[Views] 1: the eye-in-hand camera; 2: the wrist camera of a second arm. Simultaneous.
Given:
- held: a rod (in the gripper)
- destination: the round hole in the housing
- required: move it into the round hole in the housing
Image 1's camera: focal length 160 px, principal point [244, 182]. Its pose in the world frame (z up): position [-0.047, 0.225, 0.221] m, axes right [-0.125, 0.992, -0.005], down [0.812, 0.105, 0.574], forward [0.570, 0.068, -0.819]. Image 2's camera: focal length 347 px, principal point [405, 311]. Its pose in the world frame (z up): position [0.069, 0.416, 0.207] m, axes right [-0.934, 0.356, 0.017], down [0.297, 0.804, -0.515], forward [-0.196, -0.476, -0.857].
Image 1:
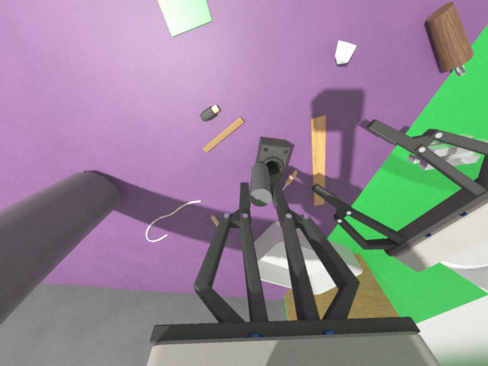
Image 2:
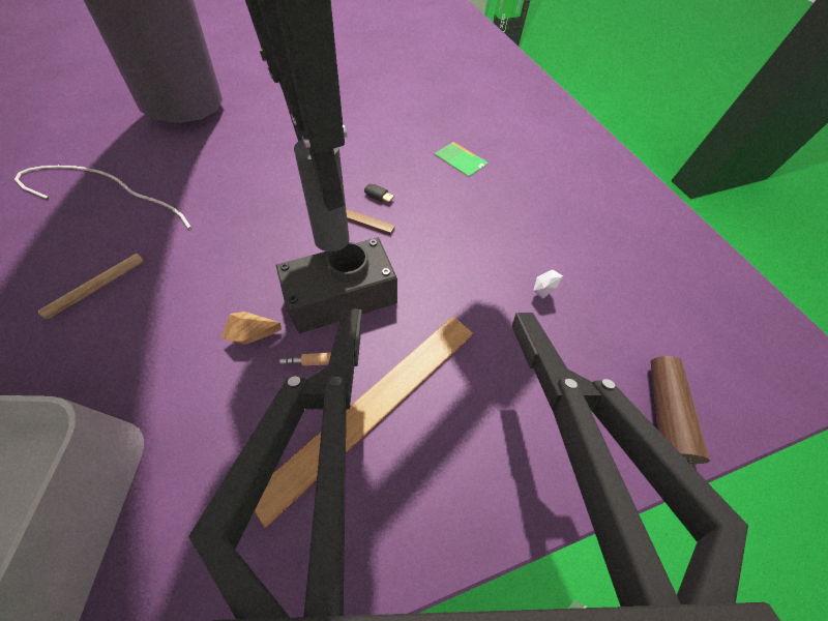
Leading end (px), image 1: [259, 170]
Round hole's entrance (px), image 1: [272, 168]
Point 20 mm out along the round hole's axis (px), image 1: [275, 176]
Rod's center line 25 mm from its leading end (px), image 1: [260, 180]
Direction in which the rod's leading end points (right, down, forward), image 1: [0.07, -0.52, 0.85]
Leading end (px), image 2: [331, 239]
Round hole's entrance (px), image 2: [346, 257]
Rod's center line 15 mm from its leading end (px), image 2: [328, 220]
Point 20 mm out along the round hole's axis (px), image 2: [342, 234]
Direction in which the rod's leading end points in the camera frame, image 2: [-0.04, 0.59, 0.81]
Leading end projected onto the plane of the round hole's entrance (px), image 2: [332, 240]
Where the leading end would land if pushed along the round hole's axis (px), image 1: [259, 169]
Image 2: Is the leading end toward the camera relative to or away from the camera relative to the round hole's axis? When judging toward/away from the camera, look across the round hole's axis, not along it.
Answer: Away
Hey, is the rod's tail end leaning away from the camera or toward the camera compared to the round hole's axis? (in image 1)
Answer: Toward
